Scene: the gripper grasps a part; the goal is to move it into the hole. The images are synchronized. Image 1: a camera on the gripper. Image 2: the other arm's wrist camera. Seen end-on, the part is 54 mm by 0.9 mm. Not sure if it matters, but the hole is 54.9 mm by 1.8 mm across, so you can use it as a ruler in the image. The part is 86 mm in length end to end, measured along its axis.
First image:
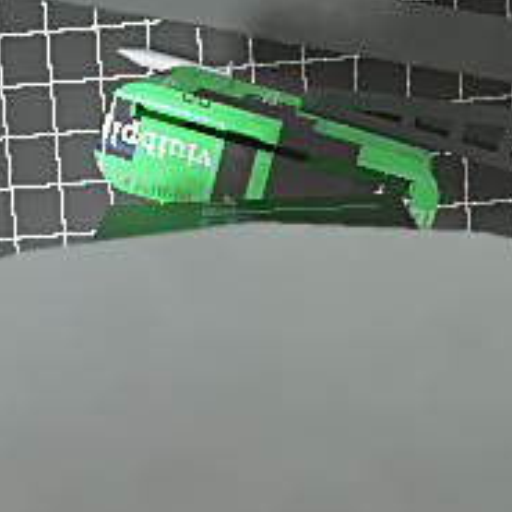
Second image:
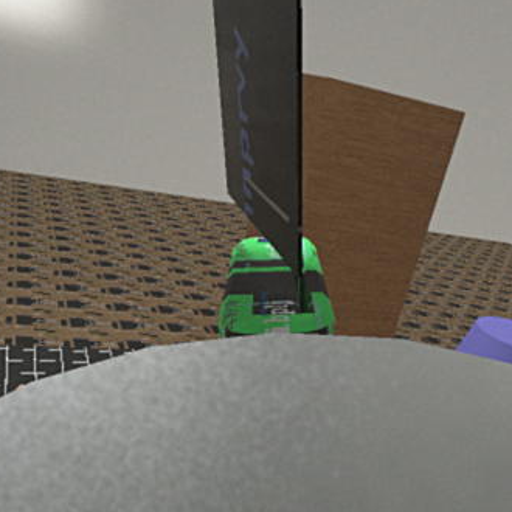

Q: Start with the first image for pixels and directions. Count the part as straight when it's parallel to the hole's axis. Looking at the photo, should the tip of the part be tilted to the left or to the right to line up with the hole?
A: To the right.

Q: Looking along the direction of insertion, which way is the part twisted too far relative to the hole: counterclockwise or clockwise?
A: counterclockwise

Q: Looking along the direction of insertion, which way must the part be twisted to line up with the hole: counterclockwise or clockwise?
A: clockwise

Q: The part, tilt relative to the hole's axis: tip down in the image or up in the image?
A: Up

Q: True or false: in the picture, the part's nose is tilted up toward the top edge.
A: True

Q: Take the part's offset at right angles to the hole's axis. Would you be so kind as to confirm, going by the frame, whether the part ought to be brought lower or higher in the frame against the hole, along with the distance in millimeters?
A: Higher, 8.3 mm
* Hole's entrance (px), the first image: (271, 149)
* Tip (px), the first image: (253, 201)
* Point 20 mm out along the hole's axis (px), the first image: (258, 166)
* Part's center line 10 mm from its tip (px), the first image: (254, 214)
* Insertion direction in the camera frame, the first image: [0.12, -0.31, 0.94]
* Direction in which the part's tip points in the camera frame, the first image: [-0.01, -0.34, 0.94]
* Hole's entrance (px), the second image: (298, 269)
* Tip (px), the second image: (258, 229)
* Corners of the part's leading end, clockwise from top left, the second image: (228, 195), (232, 195), (300, 275), (295, 276)
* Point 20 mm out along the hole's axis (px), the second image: (297, 176)
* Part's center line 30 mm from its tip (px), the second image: (251, 75)
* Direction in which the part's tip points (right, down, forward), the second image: [0.03, 0.81, 0.58]
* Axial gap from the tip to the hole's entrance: 9.2 mm
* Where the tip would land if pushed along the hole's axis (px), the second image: (260, 270)
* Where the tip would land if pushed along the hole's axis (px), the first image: (259, 191)
